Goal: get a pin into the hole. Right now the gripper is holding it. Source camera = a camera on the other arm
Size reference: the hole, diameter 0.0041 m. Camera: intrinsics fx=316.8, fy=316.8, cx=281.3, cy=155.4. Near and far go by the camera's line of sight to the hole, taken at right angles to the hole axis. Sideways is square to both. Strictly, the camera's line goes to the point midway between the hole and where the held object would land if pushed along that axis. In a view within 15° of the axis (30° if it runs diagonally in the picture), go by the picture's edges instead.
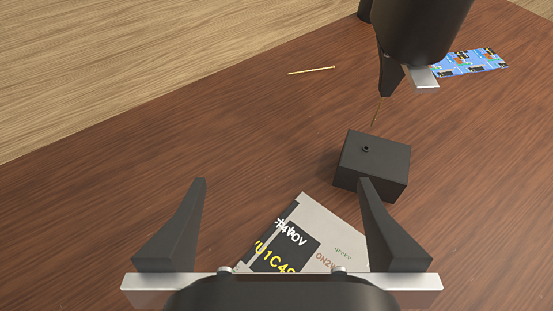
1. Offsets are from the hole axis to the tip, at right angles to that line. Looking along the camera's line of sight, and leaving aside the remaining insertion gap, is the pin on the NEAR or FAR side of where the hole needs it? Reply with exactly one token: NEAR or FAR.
FAR
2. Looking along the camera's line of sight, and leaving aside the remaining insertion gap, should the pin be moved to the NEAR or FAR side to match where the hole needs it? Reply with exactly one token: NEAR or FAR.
NEAR
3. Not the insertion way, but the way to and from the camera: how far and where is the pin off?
18 mm too far from the camera
